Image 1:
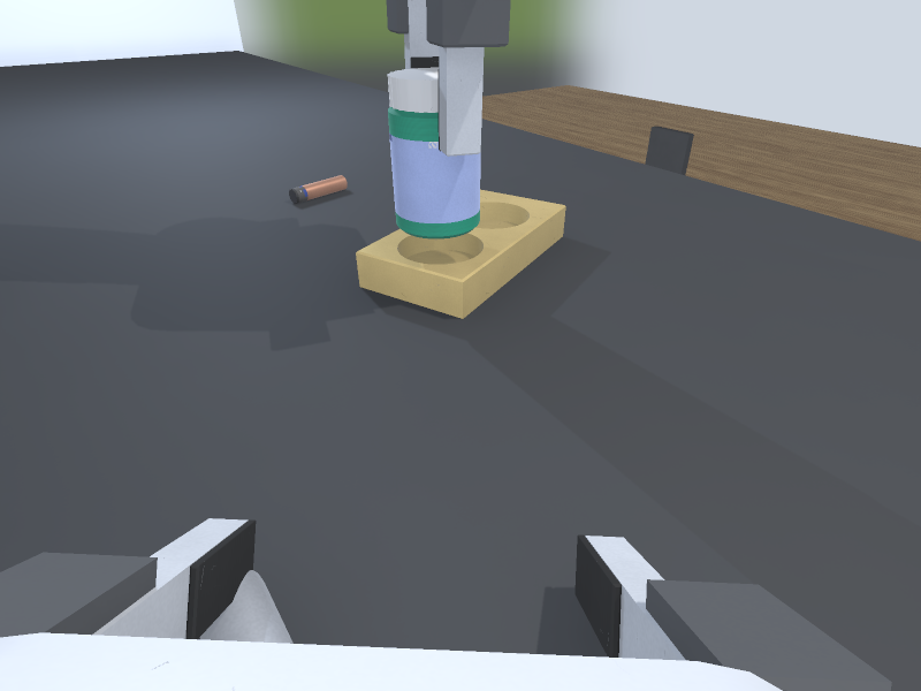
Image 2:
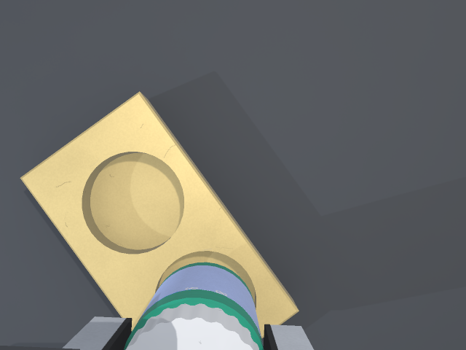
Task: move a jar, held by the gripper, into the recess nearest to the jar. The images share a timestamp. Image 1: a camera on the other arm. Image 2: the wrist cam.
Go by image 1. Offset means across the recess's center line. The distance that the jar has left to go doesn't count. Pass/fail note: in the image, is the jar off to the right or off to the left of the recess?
Off to the left
